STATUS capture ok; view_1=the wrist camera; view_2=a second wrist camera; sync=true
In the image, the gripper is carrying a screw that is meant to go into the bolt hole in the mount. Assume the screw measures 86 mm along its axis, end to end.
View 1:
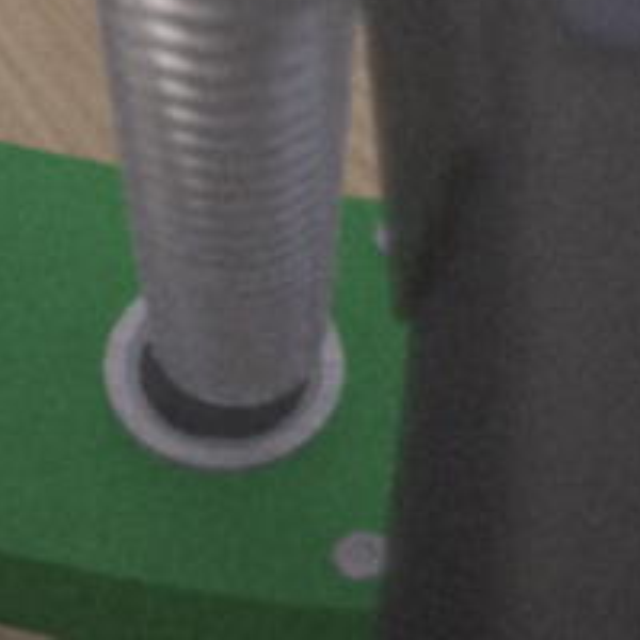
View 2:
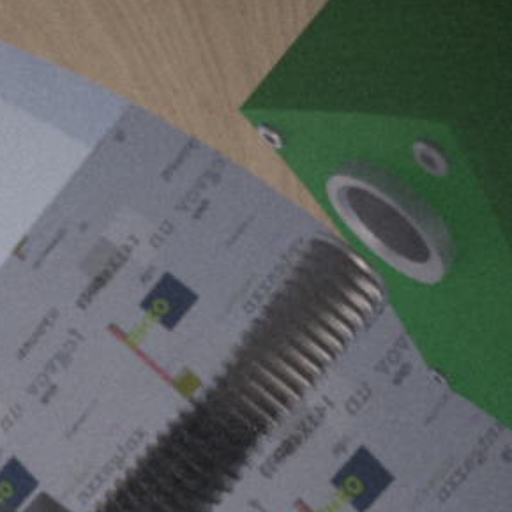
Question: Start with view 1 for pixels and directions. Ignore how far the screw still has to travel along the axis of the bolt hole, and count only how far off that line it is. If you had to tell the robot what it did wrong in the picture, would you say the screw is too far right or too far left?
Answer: I'd say it's too far right.
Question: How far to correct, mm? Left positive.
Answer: 1 mm
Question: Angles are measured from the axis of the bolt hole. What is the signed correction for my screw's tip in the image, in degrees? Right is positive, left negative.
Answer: -3°
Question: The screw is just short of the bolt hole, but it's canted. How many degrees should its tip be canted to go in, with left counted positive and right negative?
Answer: +3°
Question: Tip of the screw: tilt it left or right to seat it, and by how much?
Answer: Left by 3°
